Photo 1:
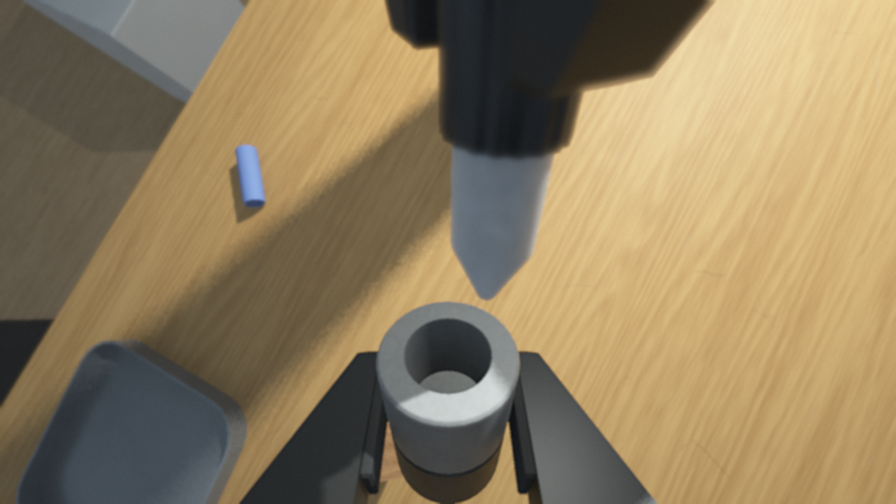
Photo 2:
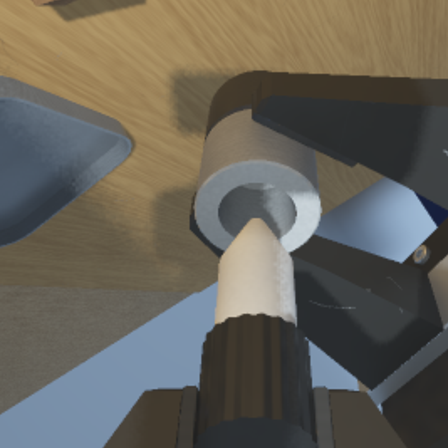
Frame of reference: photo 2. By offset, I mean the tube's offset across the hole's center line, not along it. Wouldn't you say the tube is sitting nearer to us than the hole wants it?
Yes
